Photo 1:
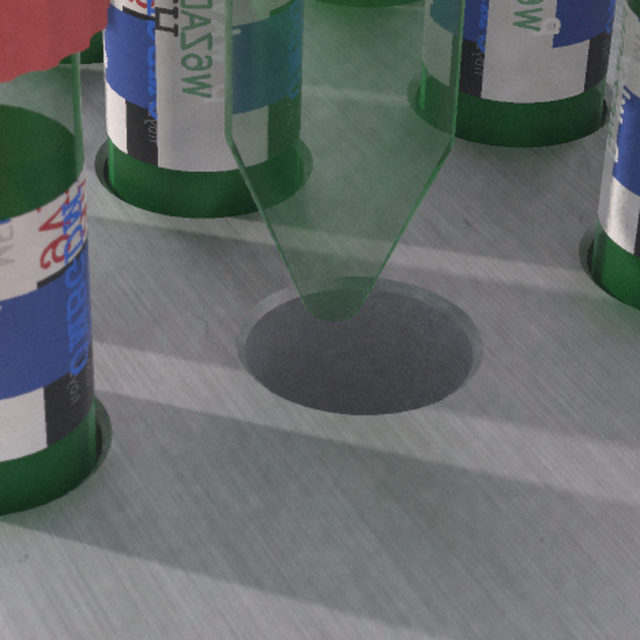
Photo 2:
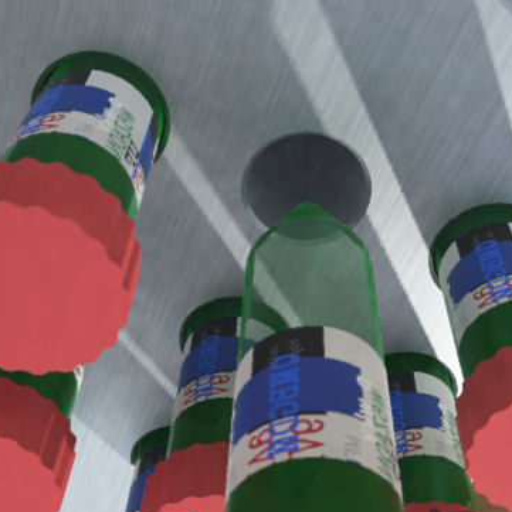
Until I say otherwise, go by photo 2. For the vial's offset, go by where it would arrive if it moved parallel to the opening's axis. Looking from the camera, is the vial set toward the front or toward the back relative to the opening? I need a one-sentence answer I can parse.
It is set toward the back.
